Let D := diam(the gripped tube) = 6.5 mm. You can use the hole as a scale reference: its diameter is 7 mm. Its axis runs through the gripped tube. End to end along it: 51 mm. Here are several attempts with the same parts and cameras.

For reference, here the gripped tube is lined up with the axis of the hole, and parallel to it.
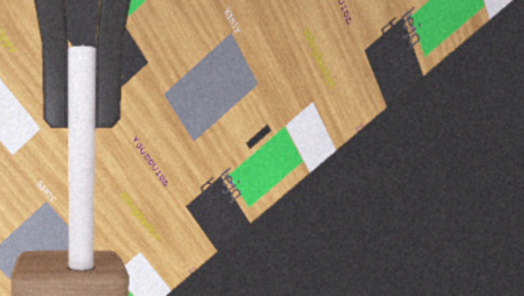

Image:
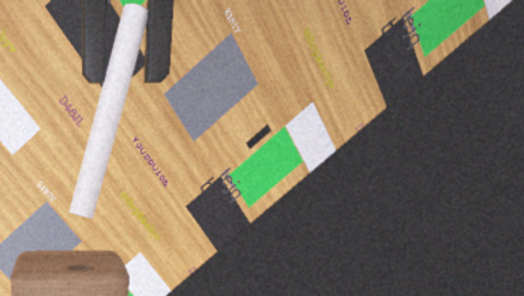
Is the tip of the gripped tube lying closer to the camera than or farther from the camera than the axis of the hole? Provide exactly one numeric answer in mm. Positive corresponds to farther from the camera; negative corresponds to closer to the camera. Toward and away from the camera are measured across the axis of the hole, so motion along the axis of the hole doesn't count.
5.1
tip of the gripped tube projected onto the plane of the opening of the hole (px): (80, 262)
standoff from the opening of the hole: 12.8 mm

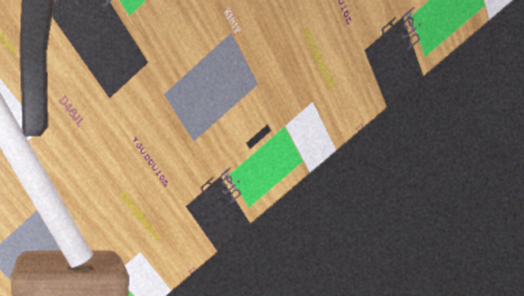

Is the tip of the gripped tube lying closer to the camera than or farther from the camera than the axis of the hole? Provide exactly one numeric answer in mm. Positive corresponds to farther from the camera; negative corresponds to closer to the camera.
-3.9
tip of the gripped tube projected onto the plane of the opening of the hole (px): (82, 270)
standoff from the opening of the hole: 2.8 mm

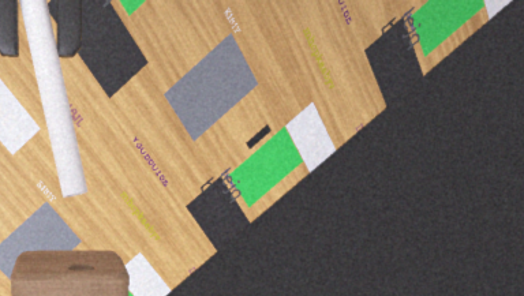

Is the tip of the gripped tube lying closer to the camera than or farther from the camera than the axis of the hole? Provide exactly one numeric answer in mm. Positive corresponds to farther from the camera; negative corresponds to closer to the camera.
1.5
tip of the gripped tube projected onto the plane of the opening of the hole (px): (75, 265)
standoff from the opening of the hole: 18.6 mm

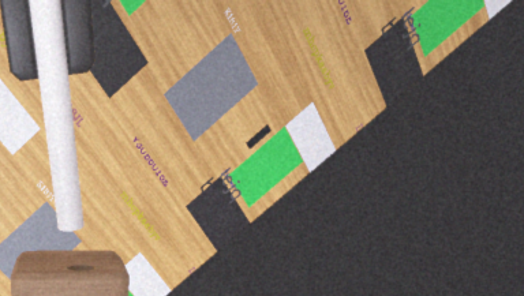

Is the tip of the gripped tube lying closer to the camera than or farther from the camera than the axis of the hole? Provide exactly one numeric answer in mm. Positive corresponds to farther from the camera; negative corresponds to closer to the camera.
-3.1
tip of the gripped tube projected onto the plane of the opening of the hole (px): (71, 270)
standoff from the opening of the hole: 11.2 mm

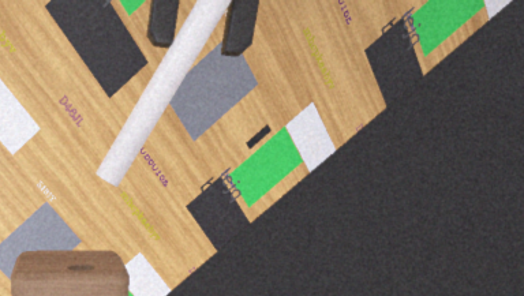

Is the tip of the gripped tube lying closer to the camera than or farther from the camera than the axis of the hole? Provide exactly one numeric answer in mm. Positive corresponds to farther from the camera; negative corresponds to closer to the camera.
1.5
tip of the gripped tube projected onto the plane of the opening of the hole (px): (104, 266)
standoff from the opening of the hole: 22.2 mm

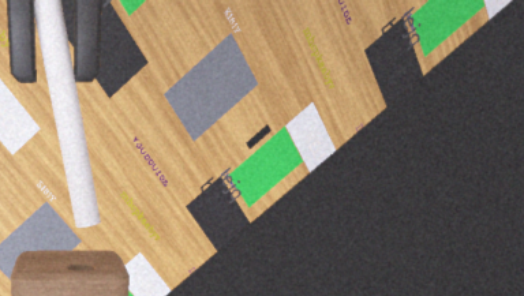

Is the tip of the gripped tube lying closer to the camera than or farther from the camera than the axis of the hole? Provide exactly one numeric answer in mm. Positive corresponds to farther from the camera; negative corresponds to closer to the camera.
1.1
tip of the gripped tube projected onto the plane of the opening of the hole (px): (88, 266)
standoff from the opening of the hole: 11.1 mm

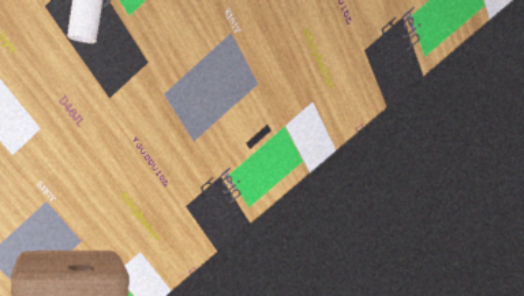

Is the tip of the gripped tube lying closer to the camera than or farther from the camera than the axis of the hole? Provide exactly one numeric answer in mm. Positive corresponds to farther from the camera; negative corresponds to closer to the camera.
-2.4
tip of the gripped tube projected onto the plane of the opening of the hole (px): (80, 269)
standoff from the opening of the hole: 53.0 mm
